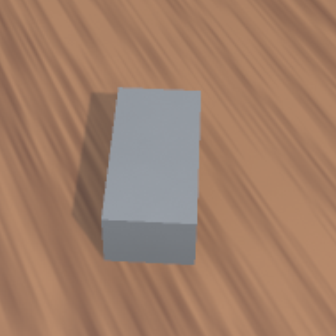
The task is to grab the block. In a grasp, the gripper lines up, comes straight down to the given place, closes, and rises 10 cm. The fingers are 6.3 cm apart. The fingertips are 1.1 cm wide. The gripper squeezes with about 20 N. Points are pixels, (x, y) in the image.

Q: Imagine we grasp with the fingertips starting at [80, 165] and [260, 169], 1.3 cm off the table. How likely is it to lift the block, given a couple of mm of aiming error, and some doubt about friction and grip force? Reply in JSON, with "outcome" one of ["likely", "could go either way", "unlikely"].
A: {"outcome": "likely"}
